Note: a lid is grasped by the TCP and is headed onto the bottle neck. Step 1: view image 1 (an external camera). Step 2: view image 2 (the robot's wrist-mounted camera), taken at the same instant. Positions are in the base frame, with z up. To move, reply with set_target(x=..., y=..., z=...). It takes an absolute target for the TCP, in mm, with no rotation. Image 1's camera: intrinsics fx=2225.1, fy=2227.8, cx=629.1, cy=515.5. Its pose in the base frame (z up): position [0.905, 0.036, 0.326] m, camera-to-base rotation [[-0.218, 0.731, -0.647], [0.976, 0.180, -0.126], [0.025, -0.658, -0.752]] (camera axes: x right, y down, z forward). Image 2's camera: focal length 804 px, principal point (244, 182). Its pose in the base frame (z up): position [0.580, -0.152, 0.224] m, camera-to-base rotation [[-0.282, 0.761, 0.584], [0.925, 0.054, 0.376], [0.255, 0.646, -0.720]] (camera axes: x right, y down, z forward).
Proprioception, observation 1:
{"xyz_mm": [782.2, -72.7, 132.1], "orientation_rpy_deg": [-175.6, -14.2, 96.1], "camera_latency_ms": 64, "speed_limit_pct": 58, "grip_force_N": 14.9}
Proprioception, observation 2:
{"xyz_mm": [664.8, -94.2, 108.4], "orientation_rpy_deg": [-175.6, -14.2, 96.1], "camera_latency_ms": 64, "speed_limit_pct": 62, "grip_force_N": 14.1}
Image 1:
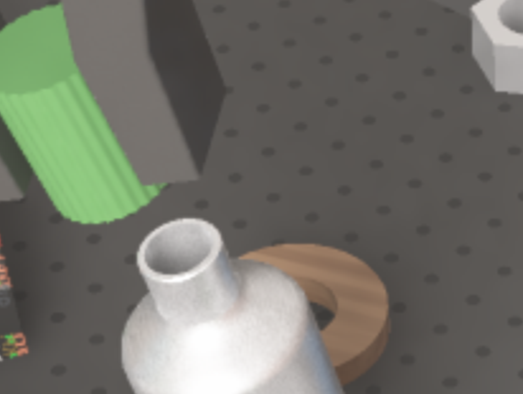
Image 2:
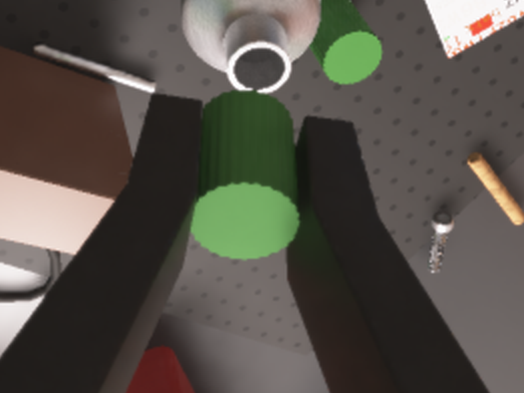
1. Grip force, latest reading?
14.1 N

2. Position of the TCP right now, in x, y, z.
[664.8, -94.2, 108.4]
